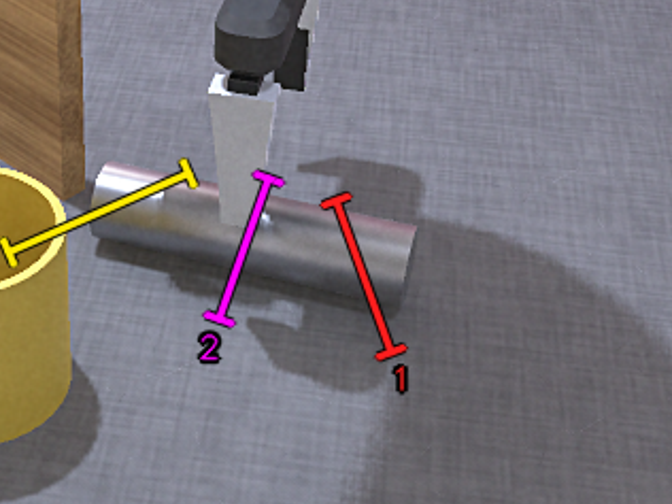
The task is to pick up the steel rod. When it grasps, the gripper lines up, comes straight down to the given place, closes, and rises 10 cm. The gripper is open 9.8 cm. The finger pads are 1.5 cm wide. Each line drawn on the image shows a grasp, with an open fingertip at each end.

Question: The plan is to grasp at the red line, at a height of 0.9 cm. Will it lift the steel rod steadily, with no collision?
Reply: No.
